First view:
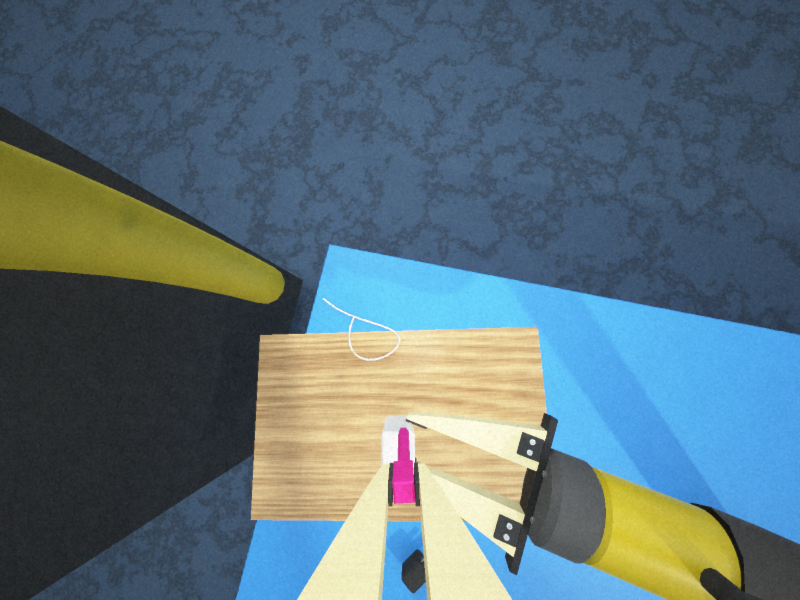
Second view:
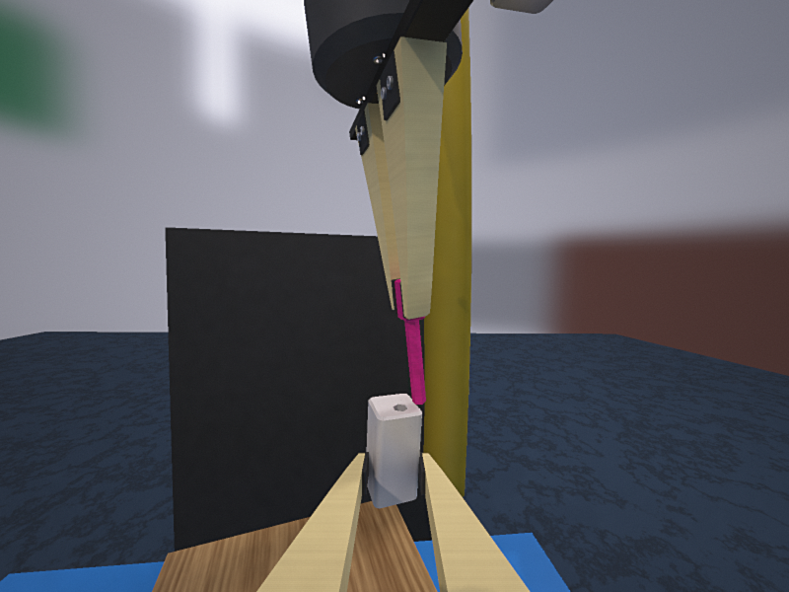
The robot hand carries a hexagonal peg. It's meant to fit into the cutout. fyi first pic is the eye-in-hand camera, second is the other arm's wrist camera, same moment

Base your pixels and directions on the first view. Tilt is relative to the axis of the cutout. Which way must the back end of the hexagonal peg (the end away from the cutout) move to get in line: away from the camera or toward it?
Toward it

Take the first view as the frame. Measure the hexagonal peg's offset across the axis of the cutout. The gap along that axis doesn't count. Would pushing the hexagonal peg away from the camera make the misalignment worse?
No

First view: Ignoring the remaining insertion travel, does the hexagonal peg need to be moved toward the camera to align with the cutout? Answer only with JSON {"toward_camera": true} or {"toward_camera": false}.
{"toward_camera": false}

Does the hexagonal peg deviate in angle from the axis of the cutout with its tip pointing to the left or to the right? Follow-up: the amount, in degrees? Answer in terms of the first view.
Right, 1 deg

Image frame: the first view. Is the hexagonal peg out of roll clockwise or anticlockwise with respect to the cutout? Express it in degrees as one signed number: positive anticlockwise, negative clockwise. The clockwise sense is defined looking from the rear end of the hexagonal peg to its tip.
+4
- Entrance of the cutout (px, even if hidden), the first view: (403, 447)
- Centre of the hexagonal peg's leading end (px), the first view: (403, 431)
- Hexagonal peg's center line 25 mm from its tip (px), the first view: (403, 449)
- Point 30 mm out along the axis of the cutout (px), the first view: (403, 463)
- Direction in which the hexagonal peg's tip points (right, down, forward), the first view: [0.01, 0.01, 1.00]
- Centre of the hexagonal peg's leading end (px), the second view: (419, 401)
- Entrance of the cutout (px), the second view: (400, 407)
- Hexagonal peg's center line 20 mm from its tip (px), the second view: (416, 367)
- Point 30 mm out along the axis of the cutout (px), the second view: (403, 354)
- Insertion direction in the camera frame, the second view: [-0.05, 0.99, 0.13]
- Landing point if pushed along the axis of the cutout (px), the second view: (419, 404)
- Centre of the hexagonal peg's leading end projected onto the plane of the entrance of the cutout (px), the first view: (403, 431)
